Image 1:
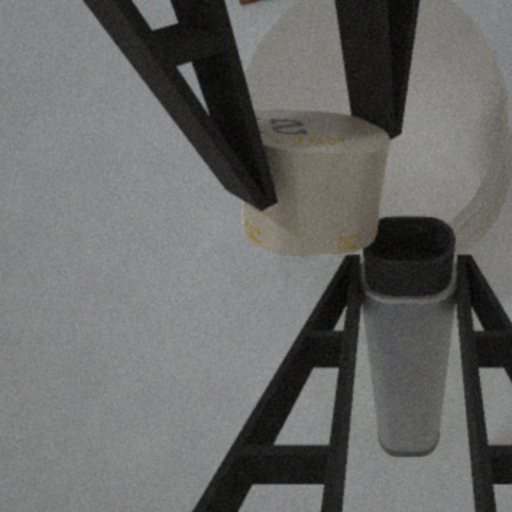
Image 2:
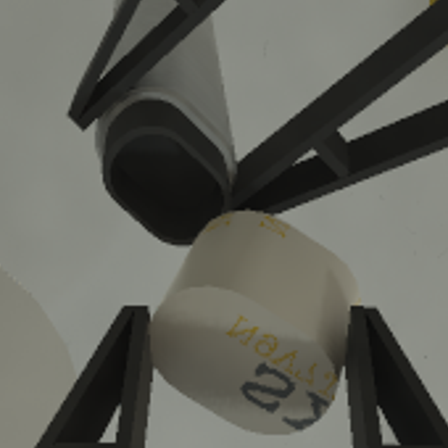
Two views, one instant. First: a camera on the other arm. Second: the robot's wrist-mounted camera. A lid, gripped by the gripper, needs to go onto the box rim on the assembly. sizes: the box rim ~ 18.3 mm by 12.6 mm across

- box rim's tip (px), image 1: (408, 239)
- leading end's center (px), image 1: (310, 227)
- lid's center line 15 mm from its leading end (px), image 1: (315, 149)
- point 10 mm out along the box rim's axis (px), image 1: (408, 200)
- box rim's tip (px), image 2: (167, 188)
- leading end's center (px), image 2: (273, 282)
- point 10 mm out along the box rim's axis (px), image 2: (168, 222)
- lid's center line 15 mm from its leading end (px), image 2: (246, 348)
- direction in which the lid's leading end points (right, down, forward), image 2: [0.25, -0.61, 0.75]
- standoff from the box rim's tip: 0.0054 m
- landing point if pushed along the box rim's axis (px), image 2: (269, 263)
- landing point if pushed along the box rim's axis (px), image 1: (315, 247)
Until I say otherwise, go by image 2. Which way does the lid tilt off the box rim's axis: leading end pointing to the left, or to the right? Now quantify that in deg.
right, 19 deg
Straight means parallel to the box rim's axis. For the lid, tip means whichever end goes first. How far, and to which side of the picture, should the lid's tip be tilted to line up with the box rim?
19° to the left
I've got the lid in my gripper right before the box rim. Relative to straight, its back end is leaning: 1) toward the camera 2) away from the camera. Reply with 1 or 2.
2
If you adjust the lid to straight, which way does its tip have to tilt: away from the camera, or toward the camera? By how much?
Away from the camera, 2 degrees
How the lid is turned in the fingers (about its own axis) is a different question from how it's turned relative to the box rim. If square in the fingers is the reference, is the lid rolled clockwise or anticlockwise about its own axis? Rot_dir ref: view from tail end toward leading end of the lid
clockwise
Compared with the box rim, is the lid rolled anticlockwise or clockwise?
anticlockwise
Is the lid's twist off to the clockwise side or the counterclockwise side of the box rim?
counterclockwise
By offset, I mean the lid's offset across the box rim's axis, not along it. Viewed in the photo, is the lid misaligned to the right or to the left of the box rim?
Right
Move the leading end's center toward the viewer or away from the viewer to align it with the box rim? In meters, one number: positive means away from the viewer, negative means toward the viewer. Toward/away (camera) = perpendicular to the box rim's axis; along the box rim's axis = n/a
-0.0130
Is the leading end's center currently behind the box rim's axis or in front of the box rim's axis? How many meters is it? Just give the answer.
behind, 0.0130 m
